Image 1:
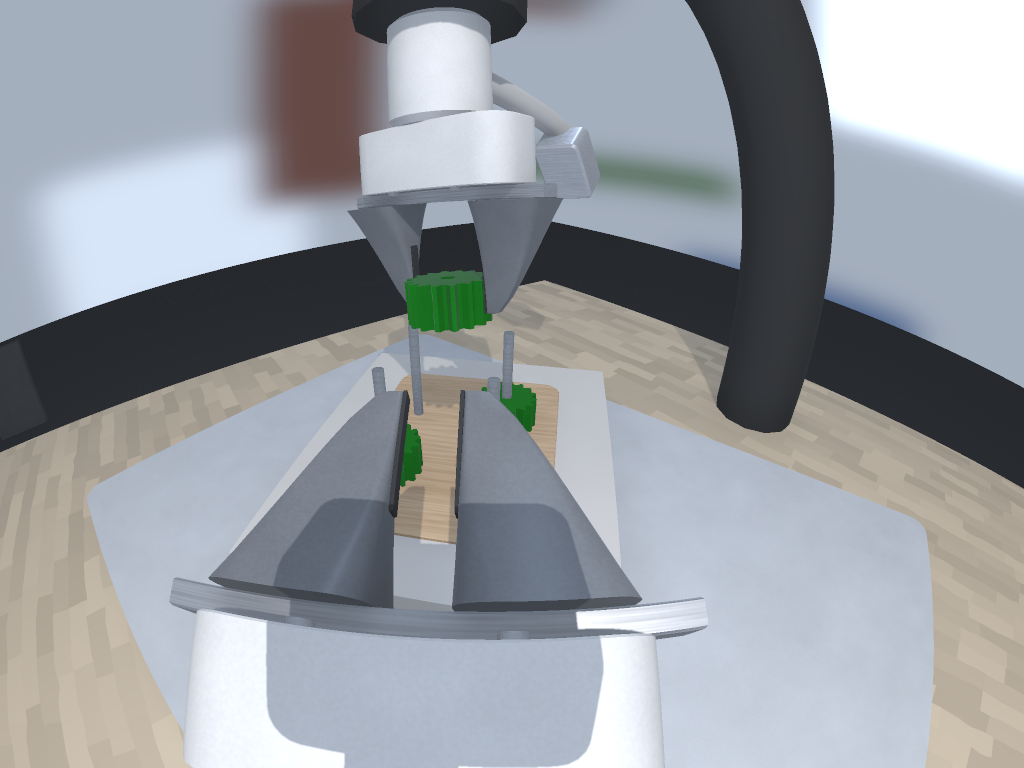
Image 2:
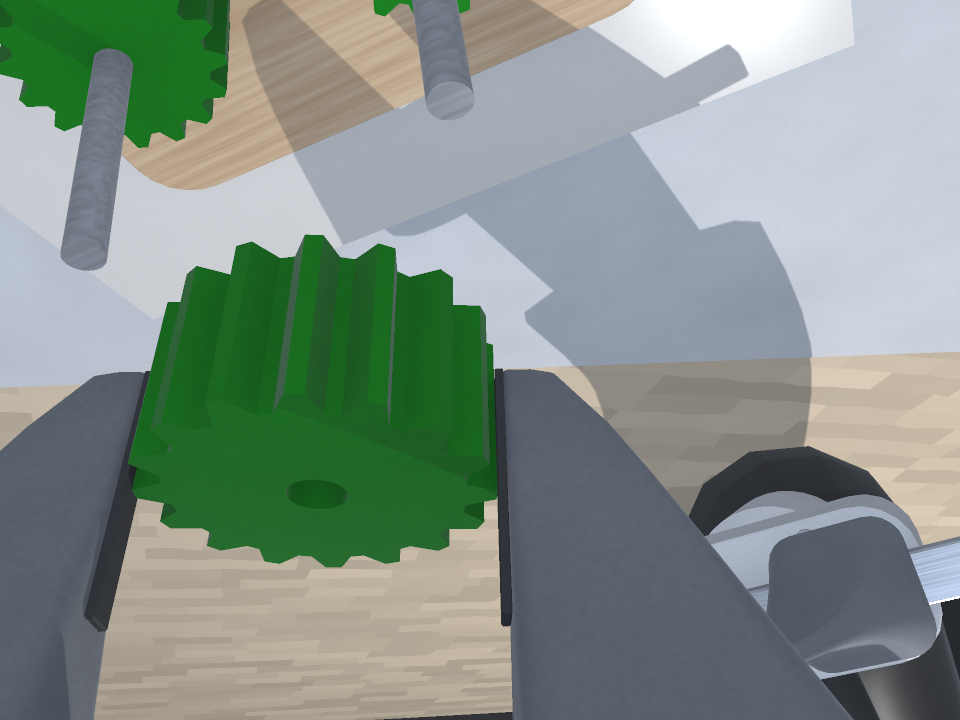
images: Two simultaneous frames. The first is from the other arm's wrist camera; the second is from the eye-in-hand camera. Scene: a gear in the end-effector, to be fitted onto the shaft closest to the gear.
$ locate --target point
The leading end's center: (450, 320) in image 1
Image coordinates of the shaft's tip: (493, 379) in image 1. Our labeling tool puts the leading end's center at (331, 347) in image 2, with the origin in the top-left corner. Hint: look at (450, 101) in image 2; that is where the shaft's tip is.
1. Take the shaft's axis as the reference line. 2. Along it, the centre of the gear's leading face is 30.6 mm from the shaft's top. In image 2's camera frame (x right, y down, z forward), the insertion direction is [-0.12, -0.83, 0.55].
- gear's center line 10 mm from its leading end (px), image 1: (449, 299)
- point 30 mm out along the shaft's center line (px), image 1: (495, 322)
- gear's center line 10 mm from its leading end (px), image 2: (324, 417)
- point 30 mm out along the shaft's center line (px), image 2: (477, 277)
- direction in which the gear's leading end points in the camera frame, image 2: [-0.02, -0.81, 0.59]
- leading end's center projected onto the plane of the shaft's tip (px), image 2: (324, 168)
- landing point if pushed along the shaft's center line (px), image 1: (452, 378)
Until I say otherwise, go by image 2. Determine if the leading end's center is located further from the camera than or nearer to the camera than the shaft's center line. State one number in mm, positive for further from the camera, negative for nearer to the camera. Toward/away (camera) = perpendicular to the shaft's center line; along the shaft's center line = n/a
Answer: +10
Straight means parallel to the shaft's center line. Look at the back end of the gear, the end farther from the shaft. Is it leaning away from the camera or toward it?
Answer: Toward it
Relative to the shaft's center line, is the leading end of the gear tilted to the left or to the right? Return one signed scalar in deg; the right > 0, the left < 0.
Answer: +6.1
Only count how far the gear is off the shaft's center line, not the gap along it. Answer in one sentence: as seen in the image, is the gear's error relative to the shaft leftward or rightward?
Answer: Its error is leftward.
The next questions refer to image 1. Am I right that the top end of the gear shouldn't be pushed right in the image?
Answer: No
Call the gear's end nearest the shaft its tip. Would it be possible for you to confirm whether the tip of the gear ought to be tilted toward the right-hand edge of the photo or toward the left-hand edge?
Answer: It ought to be tilted toward the left-hand edge.
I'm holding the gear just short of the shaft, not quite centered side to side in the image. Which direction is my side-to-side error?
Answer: Leftward.
